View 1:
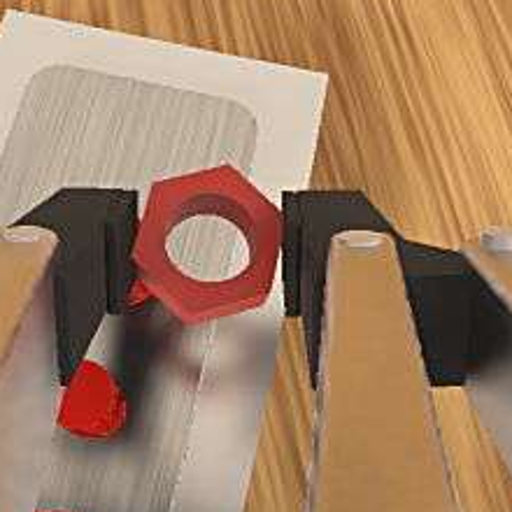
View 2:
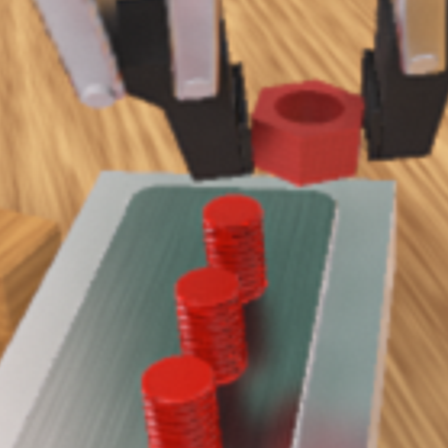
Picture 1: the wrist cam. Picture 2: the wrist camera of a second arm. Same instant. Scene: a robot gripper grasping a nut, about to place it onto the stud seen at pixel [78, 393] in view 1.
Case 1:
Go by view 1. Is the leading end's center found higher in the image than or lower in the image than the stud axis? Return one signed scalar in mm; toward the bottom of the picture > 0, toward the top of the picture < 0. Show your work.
Leading end at [206, 255], stud at [78, 393]
Gap along the axis ≈ 13.4 mm
Pushed straight on, it lands at [206, 279]
Its miss has a component of 120.3 px toward the top of the picture
Scale that way ≈ 6.09 px/mm
Offset = 120.3 / 6.09 = 19.8 mm
Final answer: -19.8

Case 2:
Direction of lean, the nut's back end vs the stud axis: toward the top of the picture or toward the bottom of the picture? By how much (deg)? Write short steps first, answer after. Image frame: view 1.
Leading end at [206, 255]
10 mm back along its center line: [210, 237]
If it were straight, that would be at [206, 234]
The difference has a component of 3.0 px toward the bottom of the picture
At about 6.92 px/mm, that's 3.0 / 6.92 = 0.4 mm
Its back end leans asin(0.4 / 10) = 2° that way, so its leading end points toward the top of the picture
Final answer: 2° down
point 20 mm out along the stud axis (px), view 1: [56, 373]
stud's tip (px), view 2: [207, 284]
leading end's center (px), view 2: [307, 156]
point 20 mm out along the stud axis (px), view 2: [198, 185]
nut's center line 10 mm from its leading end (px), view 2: [309, 108]
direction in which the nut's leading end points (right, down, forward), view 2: [-0.03, 0.80, 0.60]
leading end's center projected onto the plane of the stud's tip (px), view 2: [309, 218]

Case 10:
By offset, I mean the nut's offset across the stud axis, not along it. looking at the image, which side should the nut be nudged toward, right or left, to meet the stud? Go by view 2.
left
